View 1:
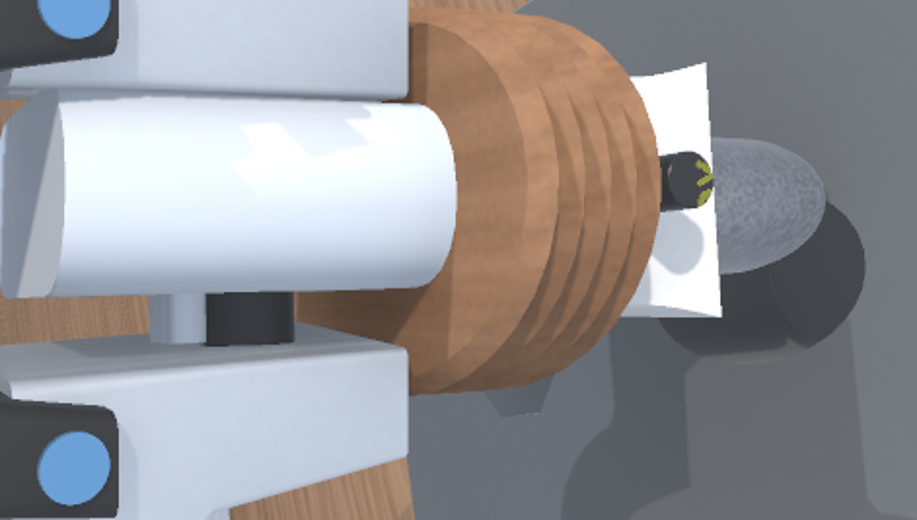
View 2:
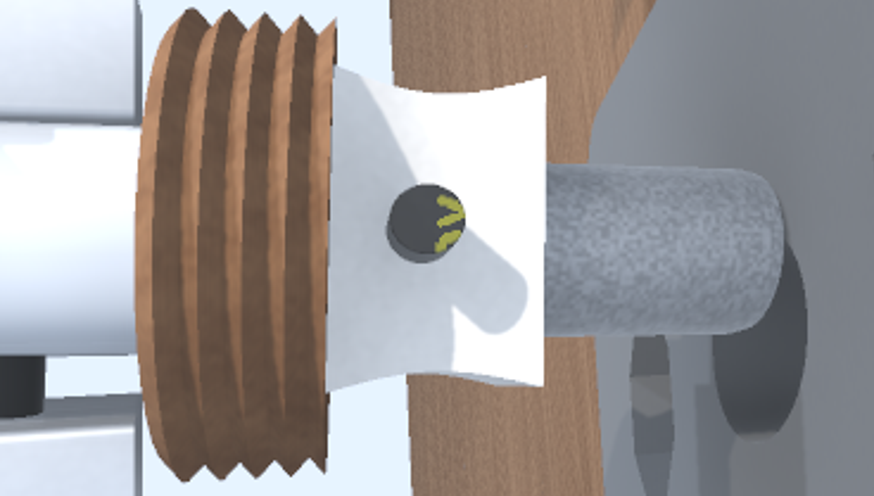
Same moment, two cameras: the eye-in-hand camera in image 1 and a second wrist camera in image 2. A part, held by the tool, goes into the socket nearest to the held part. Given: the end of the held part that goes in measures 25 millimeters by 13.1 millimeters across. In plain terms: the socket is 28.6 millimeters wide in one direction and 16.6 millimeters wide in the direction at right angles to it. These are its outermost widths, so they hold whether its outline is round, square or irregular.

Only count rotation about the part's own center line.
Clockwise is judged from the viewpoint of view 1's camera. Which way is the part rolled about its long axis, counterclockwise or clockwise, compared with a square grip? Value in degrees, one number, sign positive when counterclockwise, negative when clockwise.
+6
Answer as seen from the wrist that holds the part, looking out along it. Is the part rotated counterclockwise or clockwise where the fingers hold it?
counterclockwise
